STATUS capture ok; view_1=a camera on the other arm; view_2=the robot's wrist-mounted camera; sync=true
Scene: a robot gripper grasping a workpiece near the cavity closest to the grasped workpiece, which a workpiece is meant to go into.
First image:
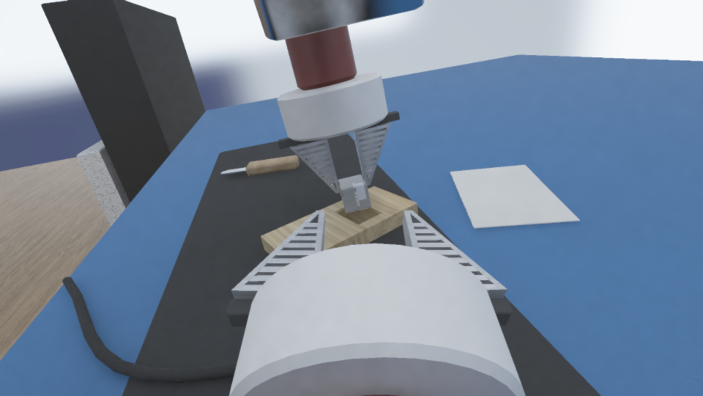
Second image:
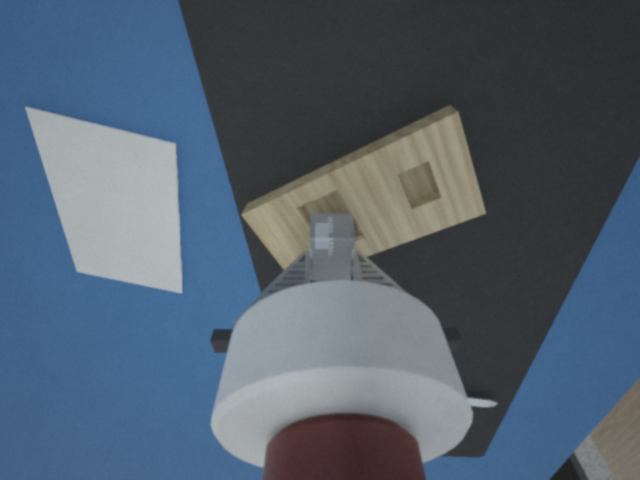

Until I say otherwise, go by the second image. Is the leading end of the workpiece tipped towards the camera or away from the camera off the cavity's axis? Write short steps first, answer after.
If it were straight, the workpiece would be seen about 35° from end-on
It's seen about 40° from end-on
Its rear end leans 40 - 35 = 5° away from the camera, so its leading end points towards the camera
=> Towards
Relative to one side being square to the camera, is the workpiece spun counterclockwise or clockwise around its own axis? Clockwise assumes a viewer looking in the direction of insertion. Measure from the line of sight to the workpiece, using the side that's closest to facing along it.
Clockwise
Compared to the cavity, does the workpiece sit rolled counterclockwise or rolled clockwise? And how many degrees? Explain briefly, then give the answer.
Across its leading end, its midline runs from (313, 234) to (348, 234)
Matched to the cavity, that would run from (315, 240) to (346, 227)
So it's rolled about 29° clockwise
=> Clockwise, 29°
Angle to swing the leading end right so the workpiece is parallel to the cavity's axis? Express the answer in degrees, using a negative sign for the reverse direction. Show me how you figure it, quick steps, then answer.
Leading end at (330, 234)
20 mm back along its center line: (331, 260)
If it were straight, that would be at (329, 257)
The difference has a component of 2.4 px right
At about 2.04 px/mm, that's 2.4 / 2.04 = 1.2 mm
Its rear end leans asin(1.2 / 20) = 3° that way, so its leading end points left
=> 3
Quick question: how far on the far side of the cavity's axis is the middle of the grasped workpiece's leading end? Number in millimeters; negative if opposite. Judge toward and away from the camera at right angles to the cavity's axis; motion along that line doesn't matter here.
4.2
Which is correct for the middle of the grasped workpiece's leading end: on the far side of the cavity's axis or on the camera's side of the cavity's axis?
Far side
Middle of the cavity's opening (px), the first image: (357, 212)
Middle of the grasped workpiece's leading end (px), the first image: (356, 204)
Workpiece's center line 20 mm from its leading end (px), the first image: (351, 182)
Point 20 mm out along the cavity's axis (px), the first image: (354, 190)
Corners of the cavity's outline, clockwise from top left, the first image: (336, 211), (357, 202), (380, 212), (358, 223)
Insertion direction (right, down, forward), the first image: [0.14, 0.90, 0.42]
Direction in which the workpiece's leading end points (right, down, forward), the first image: [0.21, 0.92, 0.33]
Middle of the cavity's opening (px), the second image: (331, 223)
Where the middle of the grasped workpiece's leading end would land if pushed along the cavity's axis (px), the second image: (331, 229)
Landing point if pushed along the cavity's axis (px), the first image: (357, 210)
